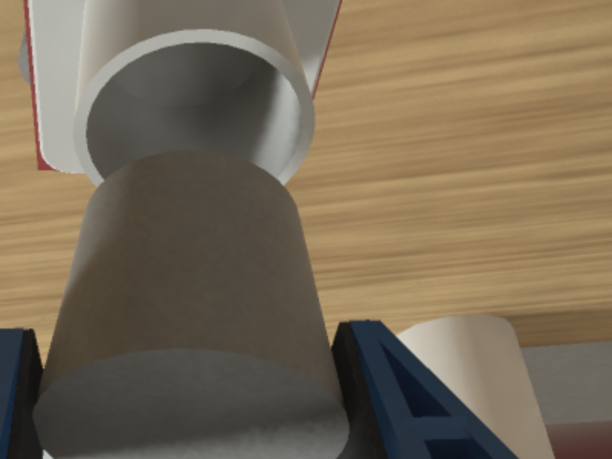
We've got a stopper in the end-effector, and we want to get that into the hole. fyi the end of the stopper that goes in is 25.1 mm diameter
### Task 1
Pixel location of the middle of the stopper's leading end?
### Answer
(190, 234)
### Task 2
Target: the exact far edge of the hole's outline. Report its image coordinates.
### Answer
(200, 212)
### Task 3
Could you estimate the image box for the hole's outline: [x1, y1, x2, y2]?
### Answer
[86, 42, 301, 213]
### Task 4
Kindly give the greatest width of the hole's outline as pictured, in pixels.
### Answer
217
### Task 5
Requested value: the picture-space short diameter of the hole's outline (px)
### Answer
169
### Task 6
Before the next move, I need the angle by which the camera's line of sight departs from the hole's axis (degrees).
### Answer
39.2
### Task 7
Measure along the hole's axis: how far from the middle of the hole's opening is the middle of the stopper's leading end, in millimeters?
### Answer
13.6 mm
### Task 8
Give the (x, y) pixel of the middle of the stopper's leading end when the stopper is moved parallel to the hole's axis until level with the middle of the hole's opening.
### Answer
(183, 154)
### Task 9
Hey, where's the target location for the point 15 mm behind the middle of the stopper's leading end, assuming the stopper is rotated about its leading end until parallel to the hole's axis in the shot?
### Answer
(200, 350)
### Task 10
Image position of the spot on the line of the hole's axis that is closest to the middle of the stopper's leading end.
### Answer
(202, 218)
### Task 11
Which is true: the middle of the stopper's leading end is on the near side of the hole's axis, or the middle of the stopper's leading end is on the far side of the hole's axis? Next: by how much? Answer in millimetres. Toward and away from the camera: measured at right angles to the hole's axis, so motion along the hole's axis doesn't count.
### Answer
2.4 mm to the far side
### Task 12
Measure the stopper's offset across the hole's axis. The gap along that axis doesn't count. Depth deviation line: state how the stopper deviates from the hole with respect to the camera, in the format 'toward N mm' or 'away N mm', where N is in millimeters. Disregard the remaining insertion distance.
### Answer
away 2.4 mm
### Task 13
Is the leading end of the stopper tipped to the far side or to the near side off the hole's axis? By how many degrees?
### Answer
1.4° to the far side
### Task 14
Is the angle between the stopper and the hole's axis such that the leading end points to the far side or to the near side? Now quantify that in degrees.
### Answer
1.4° to the far side
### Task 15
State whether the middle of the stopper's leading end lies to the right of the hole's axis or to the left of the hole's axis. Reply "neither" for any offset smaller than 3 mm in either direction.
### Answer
neither
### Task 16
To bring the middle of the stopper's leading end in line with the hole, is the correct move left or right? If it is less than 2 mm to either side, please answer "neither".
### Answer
neither
